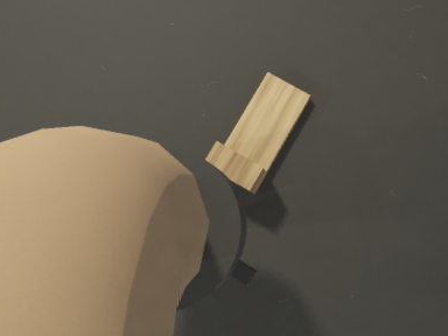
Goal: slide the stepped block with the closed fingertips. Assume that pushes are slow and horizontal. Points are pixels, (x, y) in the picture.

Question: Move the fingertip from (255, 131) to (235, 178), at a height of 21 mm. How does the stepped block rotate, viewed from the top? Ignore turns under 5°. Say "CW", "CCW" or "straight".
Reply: straight

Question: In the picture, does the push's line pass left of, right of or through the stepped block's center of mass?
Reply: Through it

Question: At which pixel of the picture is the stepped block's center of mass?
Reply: (251, 146)

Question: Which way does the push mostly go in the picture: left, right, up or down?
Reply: down
